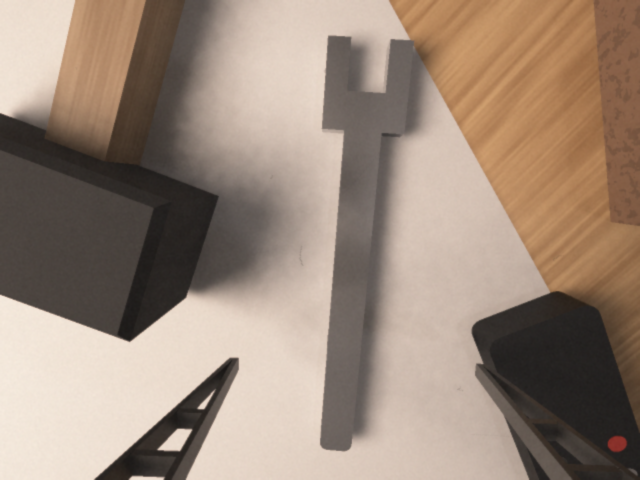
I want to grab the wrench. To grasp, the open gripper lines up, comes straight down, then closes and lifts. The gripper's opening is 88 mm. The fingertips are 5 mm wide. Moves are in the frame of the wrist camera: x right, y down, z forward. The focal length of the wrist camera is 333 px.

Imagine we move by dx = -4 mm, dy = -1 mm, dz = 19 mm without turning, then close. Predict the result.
It's held firmly, and lifts cleanly.

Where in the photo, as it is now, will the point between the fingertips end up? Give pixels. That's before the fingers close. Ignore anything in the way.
(341, 346)
